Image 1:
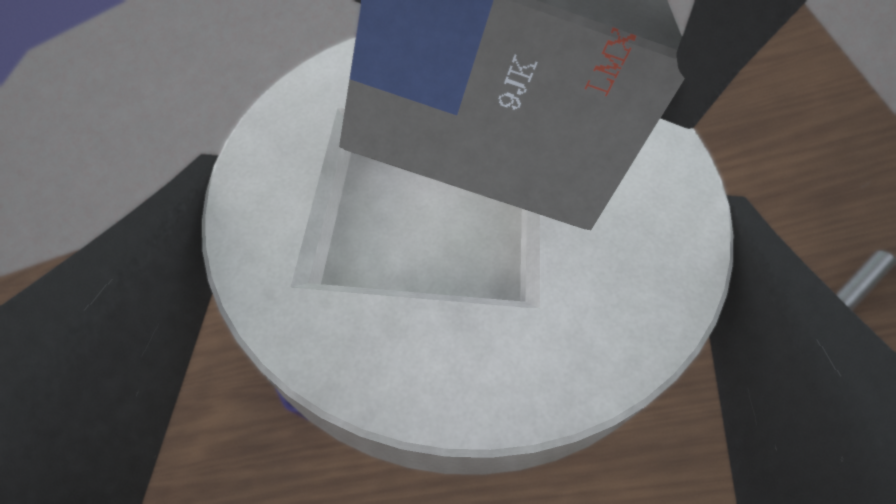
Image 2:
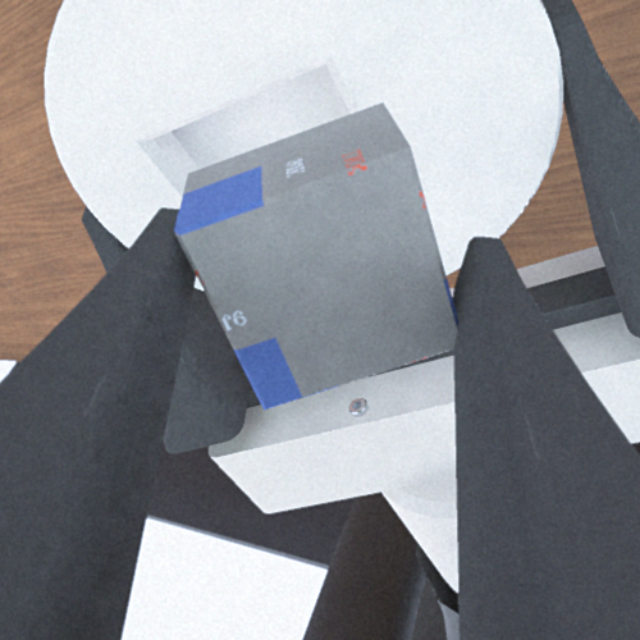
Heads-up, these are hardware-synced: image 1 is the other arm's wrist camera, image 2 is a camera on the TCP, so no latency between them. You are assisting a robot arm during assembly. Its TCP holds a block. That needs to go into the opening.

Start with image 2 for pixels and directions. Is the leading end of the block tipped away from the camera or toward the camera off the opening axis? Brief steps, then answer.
If it were straight, the block would be seen about 44° from end-on
It's seen about 24° from end-on
Its back end leans 44 - 24 = 20° toward the camera, so its leading end points away from the camera
Final answer: Away

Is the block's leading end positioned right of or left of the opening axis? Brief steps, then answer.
Leading end at (317, 226), opening at (281, 181)
Gap along the axis ≈ 17.0 mm
Pushed straight in, it lands at (317, 163)
Its miss has a component of 35.9 px right
Scale that way ≈ 5.24 px/mm
Offset = 35.9 / 5.24 = 6.9 mm
Final answer: Right

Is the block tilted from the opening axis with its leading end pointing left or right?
Left

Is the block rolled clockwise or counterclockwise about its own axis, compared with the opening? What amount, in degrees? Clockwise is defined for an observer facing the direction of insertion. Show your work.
Across its leading end, its midline runs from (231, 256) to (405, 195)
Matched to the opening, that would run from (236, 265) to (401, 184)
So it's rolled about 7° clockwise
Final answer: Clockwise, 7°

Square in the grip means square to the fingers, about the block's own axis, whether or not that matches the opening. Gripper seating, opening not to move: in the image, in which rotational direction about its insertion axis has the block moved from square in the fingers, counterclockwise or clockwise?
Counterclockwise

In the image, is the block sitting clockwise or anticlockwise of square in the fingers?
anticlockwise

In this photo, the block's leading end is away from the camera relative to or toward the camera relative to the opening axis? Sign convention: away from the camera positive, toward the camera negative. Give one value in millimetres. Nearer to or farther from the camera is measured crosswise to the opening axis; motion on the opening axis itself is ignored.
-4.7

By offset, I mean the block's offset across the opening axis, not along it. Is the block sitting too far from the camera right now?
No
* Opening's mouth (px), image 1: (427, 197)
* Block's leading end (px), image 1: (481, 128)
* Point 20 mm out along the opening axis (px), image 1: (425, 113)
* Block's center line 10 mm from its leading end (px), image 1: (504, 66)
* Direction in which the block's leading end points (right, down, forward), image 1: [-0.26, 0.69, 0.68]
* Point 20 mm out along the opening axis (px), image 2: (276, 256)
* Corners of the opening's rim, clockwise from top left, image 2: (151, 145), (325, 70), (399, 213), (248, 264)
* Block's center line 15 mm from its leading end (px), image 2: (324, 265)
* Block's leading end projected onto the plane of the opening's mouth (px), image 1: (474, 196)
